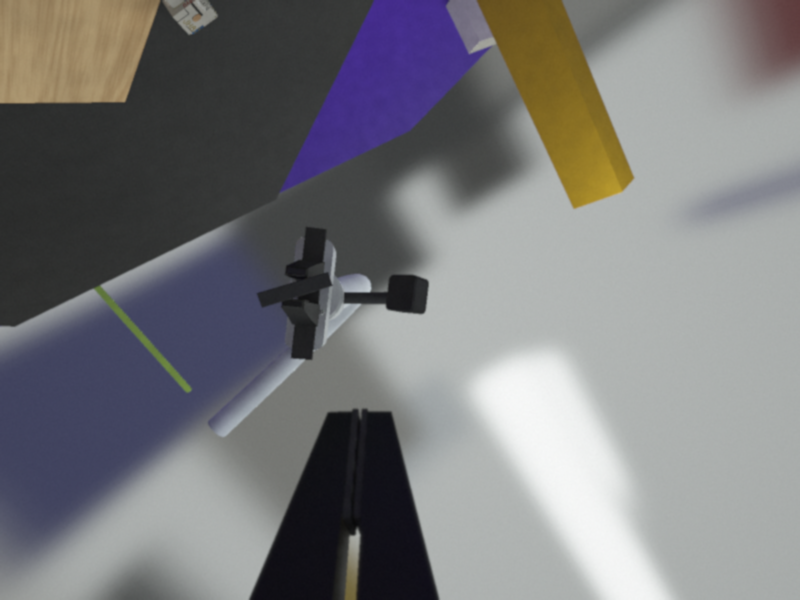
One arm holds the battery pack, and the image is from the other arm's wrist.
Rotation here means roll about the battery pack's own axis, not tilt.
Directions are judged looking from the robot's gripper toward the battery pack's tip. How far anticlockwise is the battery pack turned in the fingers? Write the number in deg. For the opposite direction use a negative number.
-25
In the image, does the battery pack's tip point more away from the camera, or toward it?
toward
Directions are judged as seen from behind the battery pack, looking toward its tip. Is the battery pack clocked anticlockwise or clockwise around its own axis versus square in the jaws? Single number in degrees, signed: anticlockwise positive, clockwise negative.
-25
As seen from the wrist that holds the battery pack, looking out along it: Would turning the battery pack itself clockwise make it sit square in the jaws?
no
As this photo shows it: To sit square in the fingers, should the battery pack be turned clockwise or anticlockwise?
clockwise
